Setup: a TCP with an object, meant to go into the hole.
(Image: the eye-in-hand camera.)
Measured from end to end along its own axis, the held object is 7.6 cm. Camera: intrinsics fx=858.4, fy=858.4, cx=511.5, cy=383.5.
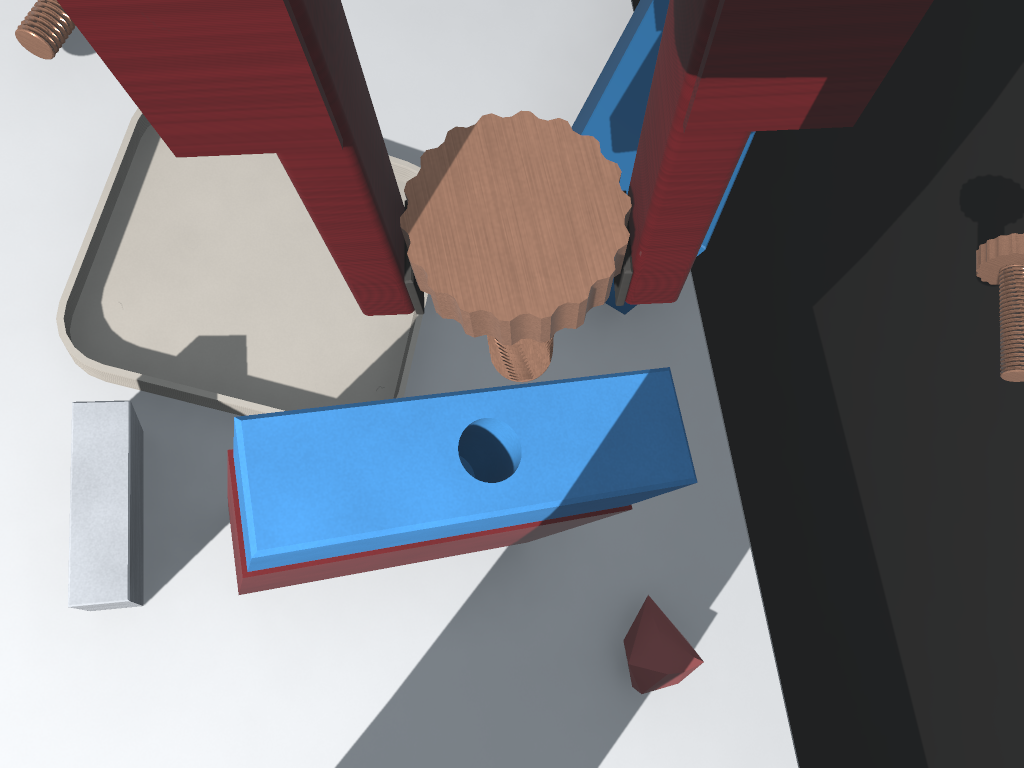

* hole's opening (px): [490, 450]
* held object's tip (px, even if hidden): [521, 353]
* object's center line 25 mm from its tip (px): [520, 319]
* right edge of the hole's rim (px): [521, 452]
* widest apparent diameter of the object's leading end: 58 px
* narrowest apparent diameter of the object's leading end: 55 px
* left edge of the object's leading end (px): [492, 353]
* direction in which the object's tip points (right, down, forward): [0.02, 0.27, 0.96]
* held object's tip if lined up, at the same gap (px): [500, 443]
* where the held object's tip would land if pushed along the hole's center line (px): [511, 363]
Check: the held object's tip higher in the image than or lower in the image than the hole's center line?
higher
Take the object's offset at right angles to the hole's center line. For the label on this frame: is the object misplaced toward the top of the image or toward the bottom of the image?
Top
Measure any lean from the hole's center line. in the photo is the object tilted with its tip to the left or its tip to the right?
right
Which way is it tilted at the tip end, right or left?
right
